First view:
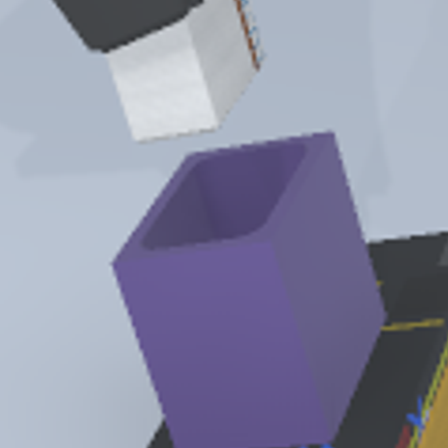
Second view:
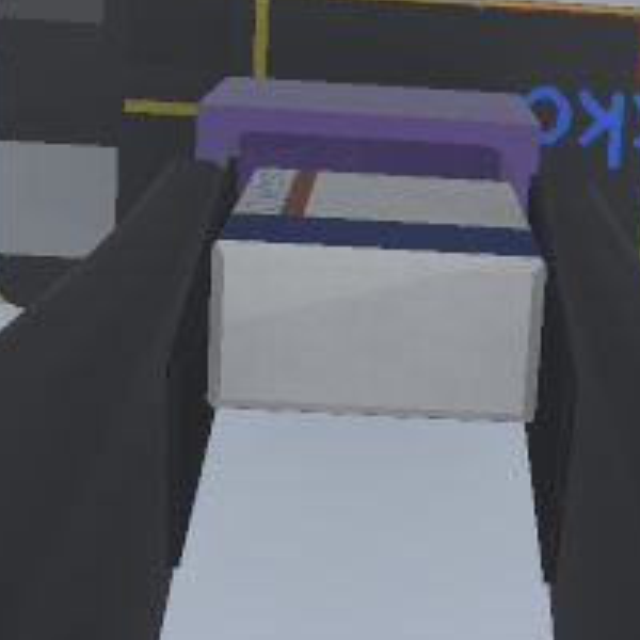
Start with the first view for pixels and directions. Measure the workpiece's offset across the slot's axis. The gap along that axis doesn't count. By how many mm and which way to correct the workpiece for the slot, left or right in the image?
0.6 mm left
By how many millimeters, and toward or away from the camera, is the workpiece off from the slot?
1.9 mm toward the camera.
